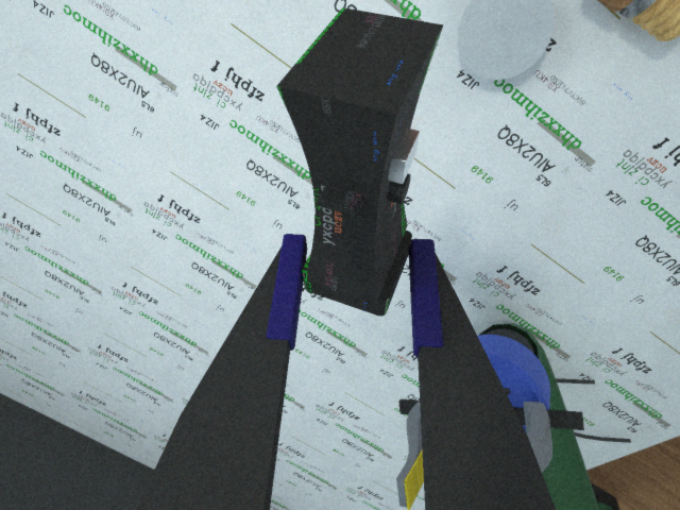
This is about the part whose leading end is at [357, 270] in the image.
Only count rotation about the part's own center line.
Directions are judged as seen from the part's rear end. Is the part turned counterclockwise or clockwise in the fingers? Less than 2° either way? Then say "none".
clockwise
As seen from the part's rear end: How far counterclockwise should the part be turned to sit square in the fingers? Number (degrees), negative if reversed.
19
